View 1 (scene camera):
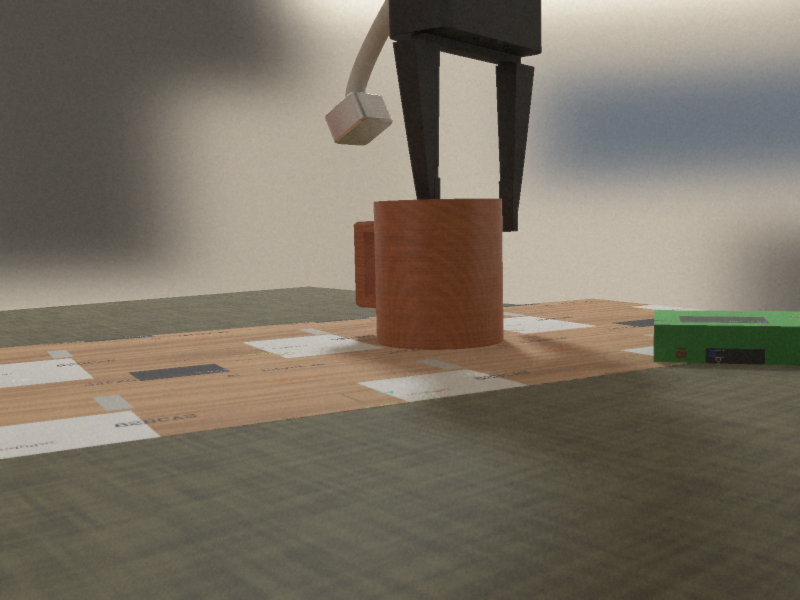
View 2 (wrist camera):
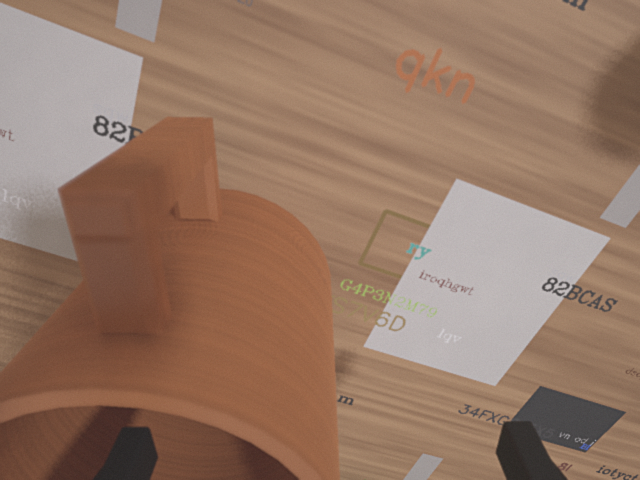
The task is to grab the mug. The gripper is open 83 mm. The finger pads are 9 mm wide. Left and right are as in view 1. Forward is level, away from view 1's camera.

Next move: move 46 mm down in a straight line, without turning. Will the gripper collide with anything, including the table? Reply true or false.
false
